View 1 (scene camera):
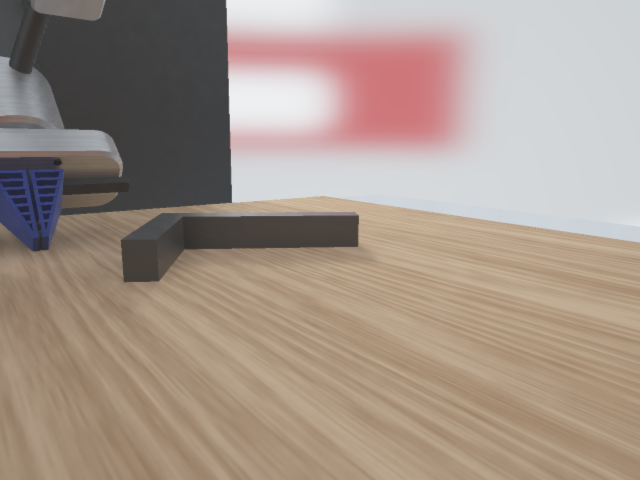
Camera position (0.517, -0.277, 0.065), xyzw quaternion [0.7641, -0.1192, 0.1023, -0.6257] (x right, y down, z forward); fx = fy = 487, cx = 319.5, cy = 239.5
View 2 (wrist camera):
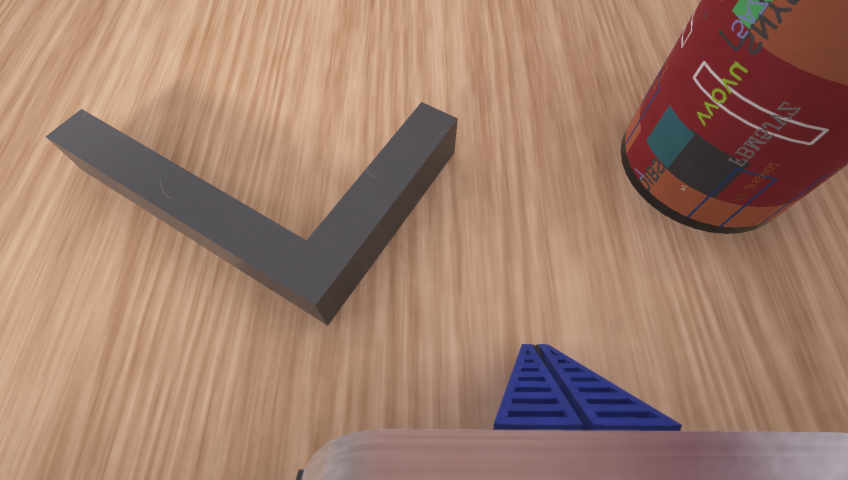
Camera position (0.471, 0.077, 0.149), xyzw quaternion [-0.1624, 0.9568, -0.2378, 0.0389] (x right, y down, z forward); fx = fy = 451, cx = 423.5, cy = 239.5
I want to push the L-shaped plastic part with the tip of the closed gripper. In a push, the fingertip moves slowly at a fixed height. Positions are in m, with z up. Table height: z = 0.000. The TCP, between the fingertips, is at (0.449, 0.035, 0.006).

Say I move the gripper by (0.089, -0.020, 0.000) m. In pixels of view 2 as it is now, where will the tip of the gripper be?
(305, 225)

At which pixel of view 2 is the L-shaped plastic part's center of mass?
(268, 203)

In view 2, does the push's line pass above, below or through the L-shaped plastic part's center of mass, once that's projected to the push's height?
Through it

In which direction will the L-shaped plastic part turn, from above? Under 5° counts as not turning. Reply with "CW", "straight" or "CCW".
straight

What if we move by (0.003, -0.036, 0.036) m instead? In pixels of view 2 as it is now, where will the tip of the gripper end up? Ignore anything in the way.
(580, 202)

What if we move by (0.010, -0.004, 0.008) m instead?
(509, 329)
